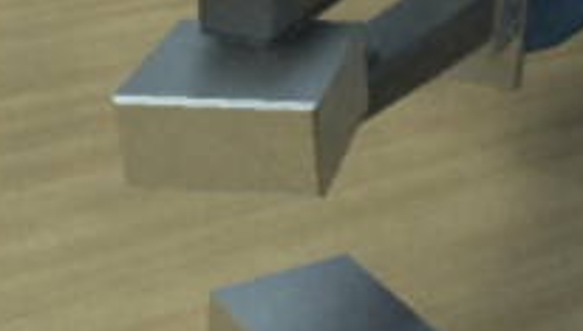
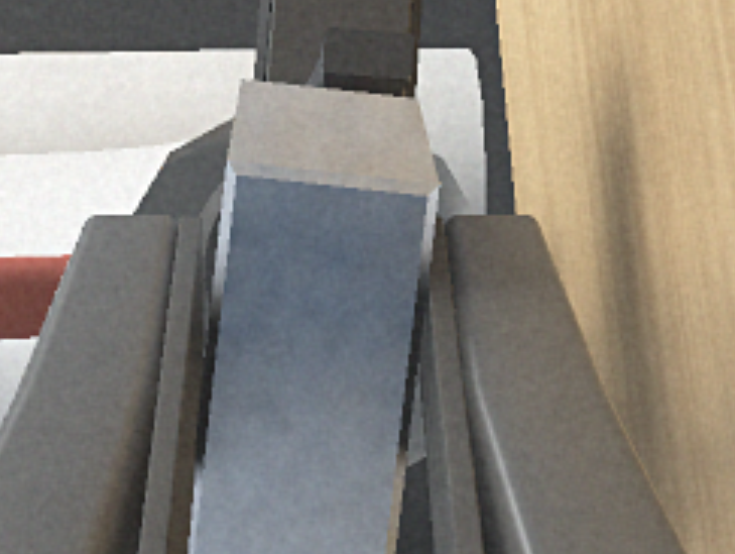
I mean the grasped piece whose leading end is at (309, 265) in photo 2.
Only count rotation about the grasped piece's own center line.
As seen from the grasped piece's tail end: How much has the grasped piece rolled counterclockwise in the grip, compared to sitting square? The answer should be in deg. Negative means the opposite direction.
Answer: -6

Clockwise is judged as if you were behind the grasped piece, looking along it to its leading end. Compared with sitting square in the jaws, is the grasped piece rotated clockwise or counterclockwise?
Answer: clockwise

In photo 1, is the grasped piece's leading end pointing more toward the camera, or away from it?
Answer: toward
